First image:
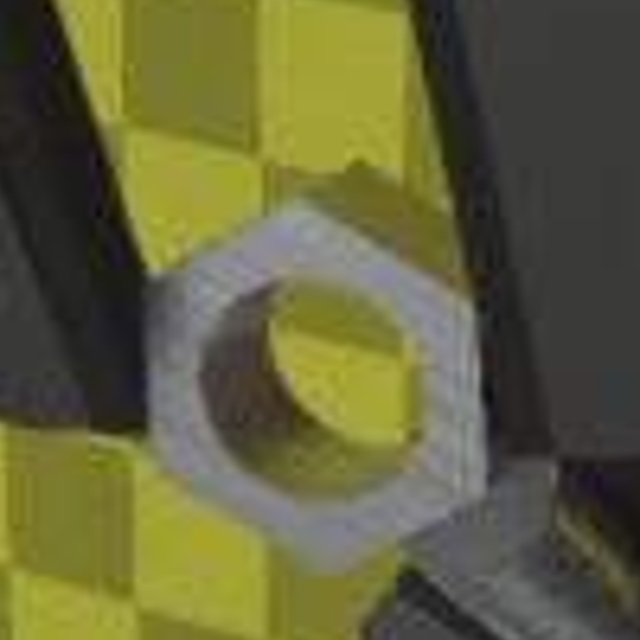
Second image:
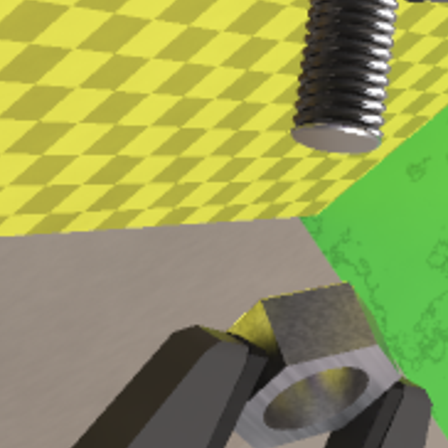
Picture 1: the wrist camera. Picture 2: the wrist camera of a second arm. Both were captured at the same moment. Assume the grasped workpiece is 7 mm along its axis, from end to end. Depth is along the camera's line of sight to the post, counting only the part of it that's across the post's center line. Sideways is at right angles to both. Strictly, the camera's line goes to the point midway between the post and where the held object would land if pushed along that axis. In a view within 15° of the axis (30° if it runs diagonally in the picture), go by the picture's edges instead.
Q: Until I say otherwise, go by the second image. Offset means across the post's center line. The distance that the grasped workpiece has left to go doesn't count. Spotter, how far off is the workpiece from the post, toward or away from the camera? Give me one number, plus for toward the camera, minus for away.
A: -1.1 mm

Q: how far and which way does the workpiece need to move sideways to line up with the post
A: 1.7 mm right

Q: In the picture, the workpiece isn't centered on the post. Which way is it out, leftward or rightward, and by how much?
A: Leftward, 1.7 mm

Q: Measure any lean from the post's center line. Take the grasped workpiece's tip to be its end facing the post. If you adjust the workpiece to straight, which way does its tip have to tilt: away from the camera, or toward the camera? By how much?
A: Toward the camera, 24 degrees

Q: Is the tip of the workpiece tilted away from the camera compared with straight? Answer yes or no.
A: yes

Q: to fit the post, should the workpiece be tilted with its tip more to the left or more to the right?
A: right

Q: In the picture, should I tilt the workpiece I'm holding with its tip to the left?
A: No

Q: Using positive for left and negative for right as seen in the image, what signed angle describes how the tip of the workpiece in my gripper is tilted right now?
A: 24°
